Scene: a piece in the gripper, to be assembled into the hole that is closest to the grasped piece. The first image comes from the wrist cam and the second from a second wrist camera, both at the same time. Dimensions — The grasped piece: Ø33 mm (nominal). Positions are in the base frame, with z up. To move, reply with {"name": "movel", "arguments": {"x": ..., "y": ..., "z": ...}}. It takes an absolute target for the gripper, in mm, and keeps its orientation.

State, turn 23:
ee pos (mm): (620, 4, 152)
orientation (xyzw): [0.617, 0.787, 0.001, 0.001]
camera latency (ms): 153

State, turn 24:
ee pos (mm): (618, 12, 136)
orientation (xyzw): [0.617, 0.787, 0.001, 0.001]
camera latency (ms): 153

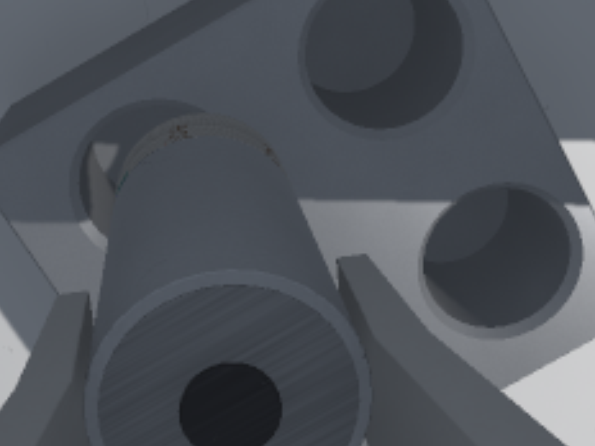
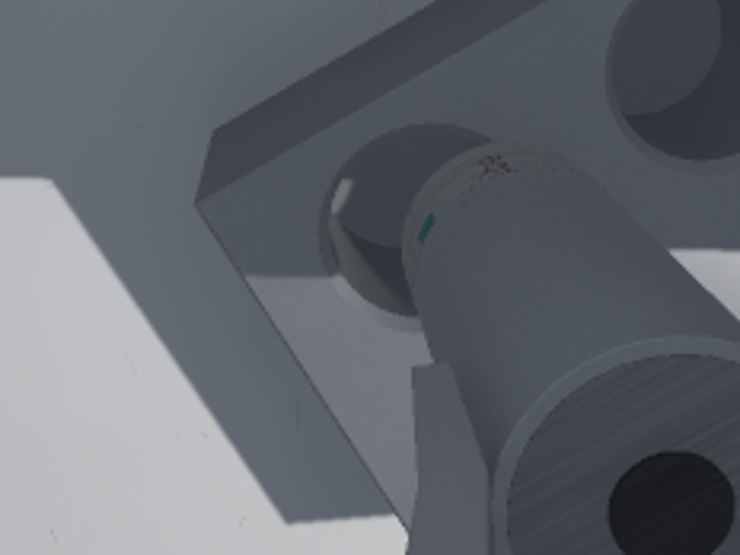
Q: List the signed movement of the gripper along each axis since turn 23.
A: (-2, 8, -16)

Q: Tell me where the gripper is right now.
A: (618, 12, 136)

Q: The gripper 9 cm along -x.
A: {"name": "movel", "arguments": {"x": 528, "y": 12, "z": 136}}

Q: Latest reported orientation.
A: [0.617, 0.787, 0.001, 0.001]
